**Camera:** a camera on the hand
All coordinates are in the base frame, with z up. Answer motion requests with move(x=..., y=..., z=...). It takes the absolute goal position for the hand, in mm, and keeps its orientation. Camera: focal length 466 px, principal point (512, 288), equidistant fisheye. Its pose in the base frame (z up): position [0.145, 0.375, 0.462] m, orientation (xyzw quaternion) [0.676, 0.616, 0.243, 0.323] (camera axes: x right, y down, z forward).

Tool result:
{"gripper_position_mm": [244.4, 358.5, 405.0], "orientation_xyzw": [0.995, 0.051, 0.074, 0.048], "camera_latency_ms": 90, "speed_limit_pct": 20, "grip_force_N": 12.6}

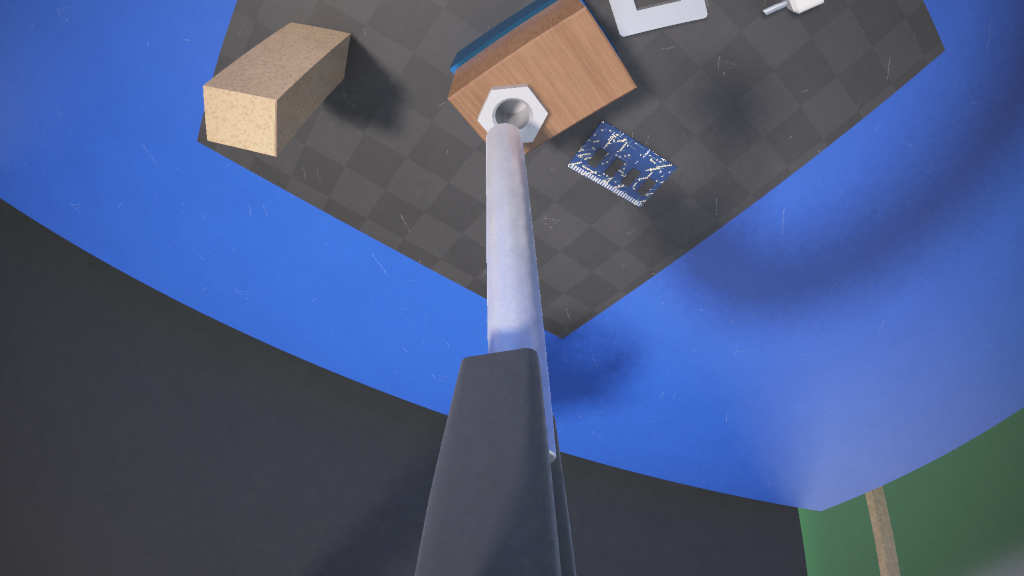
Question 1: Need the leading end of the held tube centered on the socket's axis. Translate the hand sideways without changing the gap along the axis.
move(x=244.0, y=362.5, z=404.6)
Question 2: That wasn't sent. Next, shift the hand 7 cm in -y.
move(x=244.4, y=288.5, z=405.0)
